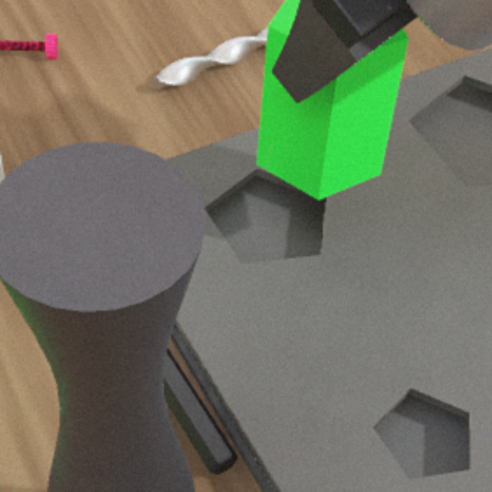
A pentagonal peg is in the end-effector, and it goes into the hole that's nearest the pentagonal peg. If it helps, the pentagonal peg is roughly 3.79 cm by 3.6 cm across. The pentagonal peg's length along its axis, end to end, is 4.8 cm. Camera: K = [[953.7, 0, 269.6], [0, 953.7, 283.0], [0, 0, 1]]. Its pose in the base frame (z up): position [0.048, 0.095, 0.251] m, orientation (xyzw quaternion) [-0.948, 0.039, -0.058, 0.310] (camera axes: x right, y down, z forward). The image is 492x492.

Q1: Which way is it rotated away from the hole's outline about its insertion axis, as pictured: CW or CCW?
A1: CCW
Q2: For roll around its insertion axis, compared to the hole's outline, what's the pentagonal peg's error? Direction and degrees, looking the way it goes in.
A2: Counterclockwise 22°
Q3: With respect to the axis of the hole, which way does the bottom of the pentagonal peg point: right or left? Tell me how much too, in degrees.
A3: Right, 1°
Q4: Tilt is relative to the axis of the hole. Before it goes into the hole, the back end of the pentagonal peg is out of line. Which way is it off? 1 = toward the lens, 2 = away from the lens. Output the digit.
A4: 2
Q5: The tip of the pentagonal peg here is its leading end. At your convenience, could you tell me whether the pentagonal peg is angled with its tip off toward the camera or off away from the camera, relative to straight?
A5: Toward
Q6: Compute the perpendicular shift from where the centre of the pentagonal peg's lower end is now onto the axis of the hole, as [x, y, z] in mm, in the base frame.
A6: [-13.3, -2.8, 0.0]
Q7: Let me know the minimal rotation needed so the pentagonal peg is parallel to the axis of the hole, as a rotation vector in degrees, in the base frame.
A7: [6, 0, 0]
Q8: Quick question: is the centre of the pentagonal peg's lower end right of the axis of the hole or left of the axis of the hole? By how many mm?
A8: Right, 12.2 mm
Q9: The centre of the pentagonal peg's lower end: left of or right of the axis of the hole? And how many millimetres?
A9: Right, 12.2 mm
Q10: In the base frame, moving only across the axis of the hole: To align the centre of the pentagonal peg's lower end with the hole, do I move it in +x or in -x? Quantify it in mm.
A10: -x, 13.3 mm
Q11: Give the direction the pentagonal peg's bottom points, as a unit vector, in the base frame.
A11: [0.00, -0.10, -0.99]
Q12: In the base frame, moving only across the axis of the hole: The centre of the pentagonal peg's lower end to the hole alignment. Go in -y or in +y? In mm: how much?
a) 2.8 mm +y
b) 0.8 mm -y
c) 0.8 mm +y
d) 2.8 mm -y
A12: d
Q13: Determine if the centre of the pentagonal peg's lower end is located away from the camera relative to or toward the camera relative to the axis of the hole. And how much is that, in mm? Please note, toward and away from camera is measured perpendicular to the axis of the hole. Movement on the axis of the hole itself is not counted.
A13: Away, 5.9 mm
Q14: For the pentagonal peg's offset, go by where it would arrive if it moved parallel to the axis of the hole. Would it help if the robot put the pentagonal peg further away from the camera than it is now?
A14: No
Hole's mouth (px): (270, 217)
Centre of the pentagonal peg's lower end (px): (318, 156)
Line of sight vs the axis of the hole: 41°
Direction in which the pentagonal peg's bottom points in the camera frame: [-0.07, 0.67, 0.74]
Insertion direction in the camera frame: [-0.09, 0.59, 0.80]
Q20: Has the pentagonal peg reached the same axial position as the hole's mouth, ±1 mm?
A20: No
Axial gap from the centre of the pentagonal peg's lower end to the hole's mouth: 25.0 mm
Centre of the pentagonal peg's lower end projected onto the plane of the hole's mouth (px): (309, 209)
